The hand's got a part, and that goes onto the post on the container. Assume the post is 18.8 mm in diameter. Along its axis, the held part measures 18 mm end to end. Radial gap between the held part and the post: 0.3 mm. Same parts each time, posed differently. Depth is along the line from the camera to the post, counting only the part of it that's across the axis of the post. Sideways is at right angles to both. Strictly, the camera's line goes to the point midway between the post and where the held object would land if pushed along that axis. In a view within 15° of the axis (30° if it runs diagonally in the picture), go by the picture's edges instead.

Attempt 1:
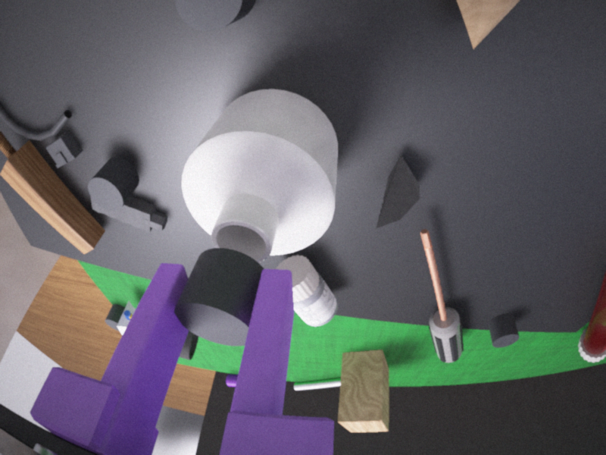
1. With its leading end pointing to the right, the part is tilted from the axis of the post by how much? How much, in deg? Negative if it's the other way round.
3
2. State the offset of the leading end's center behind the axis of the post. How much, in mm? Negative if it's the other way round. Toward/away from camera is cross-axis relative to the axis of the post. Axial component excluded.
4
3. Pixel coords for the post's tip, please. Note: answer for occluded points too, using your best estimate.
(240, 243)
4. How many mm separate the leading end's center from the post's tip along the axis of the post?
8 mm

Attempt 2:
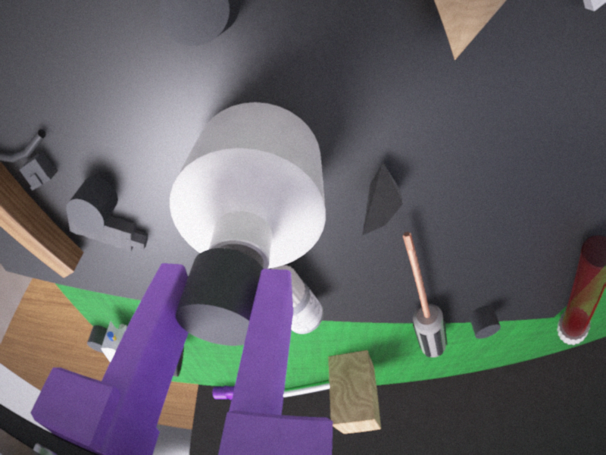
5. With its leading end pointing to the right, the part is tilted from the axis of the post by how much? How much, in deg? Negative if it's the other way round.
4
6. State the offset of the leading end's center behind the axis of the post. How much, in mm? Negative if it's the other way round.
1
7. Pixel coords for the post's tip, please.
(237, 261)
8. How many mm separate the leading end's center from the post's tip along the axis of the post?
3 mm

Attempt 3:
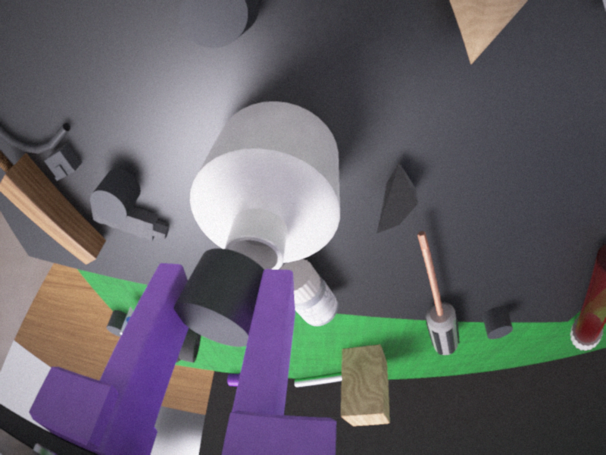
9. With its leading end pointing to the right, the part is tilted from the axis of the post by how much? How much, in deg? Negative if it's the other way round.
10
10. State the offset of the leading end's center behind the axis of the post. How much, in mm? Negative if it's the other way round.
-1
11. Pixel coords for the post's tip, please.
(253, 256)
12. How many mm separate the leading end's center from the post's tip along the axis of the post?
8 mm

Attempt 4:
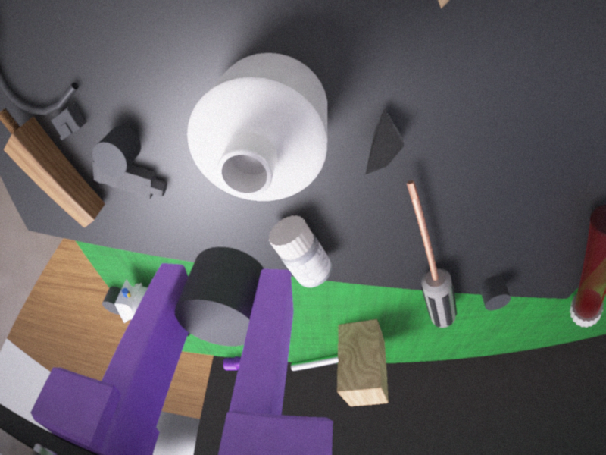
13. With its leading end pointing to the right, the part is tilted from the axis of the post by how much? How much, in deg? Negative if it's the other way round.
2
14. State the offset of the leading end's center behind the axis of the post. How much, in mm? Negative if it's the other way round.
13
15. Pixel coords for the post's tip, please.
(243, 174)
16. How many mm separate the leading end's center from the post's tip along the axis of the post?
29 mm

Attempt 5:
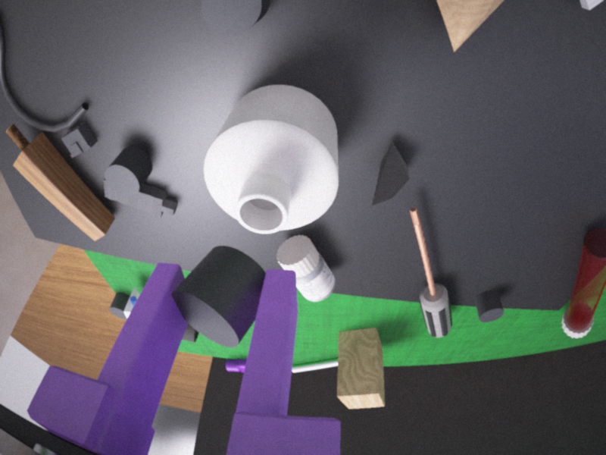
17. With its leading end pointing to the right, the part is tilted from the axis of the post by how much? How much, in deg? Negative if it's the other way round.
22
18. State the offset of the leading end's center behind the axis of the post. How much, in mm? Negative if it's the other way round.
-1
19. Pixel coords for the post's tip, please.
(261, 215)
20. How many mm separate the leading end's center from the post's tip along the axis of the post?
26 mm

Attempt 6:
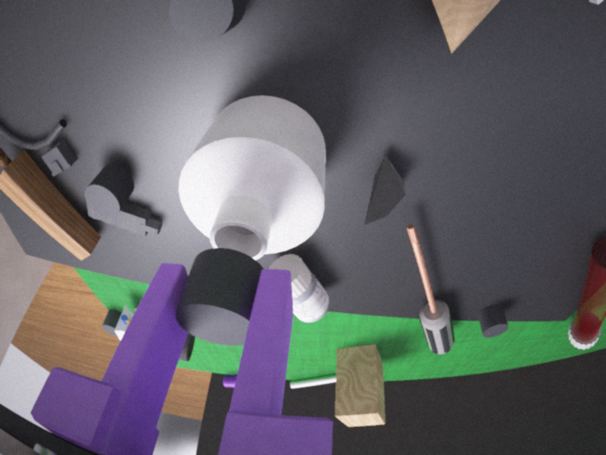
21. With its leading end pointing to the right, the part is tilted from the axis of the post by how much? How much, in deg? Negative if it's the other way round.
0
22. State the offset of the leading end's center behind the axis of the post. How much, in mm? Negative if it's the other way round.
0
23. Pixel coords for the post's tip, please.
(237, 243)
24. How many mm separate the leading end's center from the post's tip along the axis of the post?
12 mm

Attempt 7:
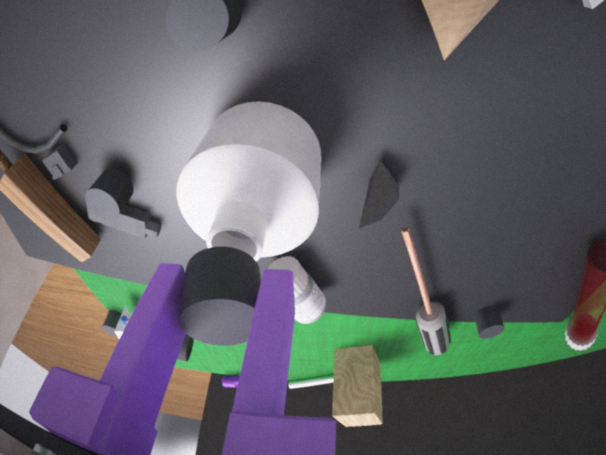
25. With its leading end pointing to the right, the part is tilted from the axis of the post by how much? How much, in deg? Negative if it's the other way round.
-10
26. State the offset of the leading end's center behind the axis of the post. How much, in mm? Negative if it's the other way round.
-2
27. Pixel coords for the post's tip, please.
(233, 247)
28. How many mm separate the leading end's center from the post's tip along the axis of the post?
12 mm

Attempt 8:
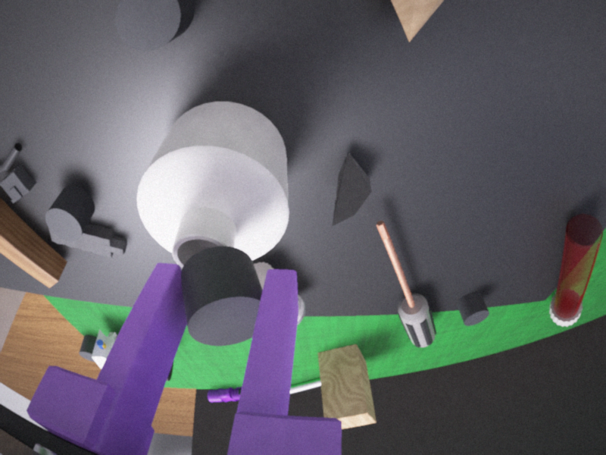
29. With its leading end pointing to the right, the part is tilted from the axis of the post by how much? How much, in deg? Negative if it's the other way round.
-15
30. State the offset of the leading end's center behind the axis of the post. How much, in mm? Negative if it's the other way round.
1
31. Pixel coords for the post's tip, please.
(201, 257)
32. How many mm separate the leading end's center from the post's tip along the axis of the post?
4 mm
